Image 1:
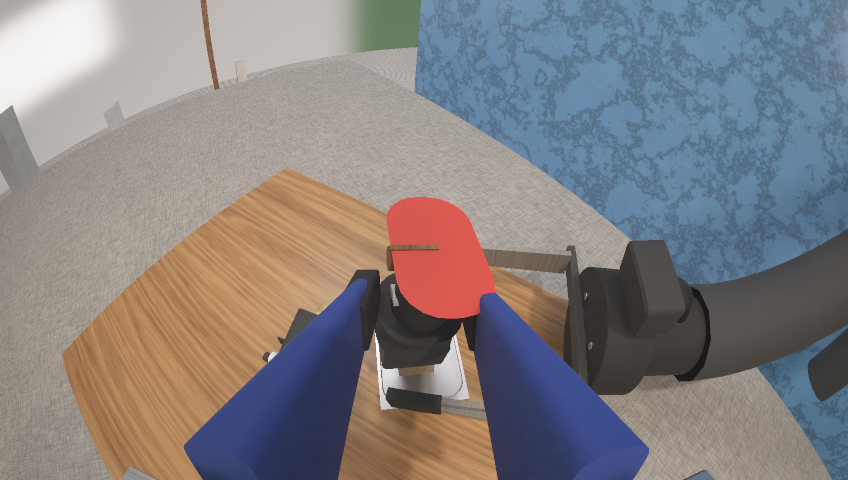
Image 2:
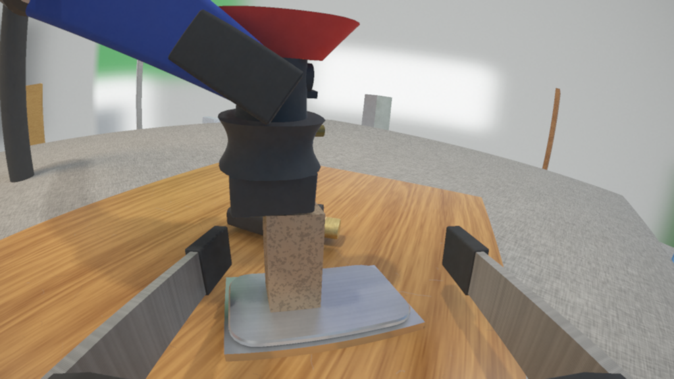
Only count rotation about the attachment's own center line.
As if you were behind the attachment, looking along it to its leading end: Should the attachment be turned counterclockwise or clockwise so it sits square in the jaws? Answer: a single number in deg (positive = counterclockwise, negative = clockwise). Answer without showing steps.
-11
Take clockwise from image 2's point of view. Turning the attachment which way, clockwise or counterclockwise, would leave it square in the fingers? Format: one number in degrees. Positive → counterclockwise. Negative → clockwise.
-11
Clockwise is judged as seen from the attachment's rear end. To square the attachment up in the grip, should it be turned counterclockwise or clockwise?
Clockwise
